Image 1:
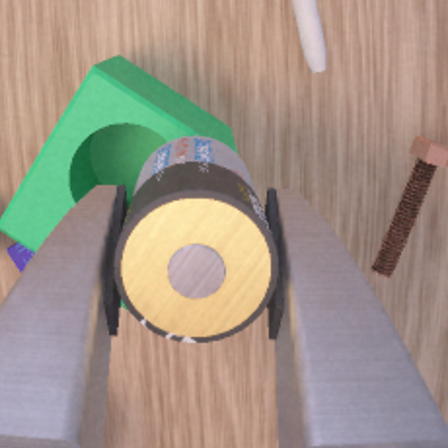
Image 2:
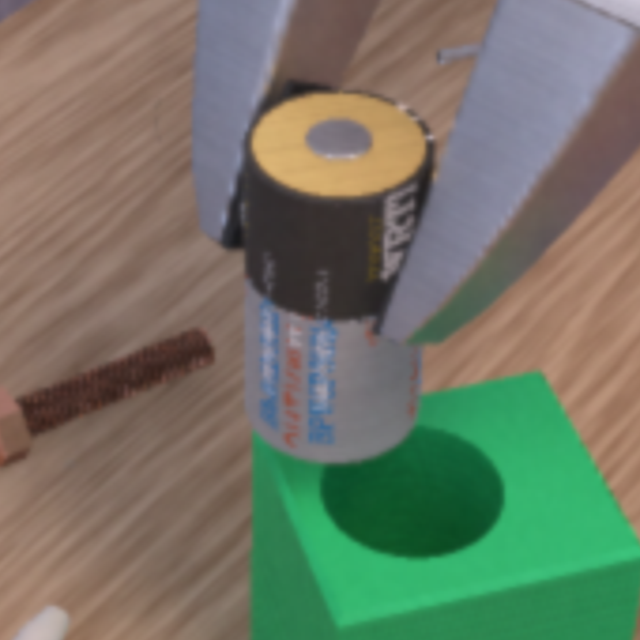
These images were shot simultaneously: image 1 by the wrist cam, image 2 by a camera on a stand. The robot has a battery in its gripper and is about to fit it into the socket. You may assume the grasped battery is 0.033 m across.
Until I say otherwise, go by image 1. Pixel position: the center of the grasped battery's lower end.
(194, 192)
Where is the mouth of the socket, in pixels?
(125, 180)
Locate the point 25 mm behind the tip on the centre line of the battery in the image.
(195, 217)
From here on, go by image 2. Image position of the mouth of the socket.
(412, 489)
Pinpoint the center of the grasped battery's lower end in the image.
(332, 403)
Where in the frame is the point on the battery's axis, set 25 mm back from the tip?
(334, 302)
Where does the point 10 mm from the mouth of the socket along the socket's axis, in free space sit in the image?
(415, 451)
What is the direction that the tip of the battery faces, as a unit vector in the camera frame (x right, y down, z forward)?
[-0.02, 0.76, 0.65]
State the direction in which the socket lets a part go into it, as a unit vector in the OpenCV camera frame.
[-0.03, 0.75, 0.66]
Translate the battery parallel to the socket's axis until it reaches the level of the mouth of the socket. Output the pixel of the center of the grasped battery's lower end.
(330, 435)
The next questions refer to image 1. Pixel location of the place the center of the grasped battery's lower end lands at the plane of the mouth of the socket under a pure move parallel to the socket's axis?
(194, 185)
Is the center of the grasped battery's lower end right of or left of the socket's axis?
right
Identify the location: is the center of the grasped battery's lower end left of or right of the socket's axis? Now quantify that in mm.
20.6 mm right
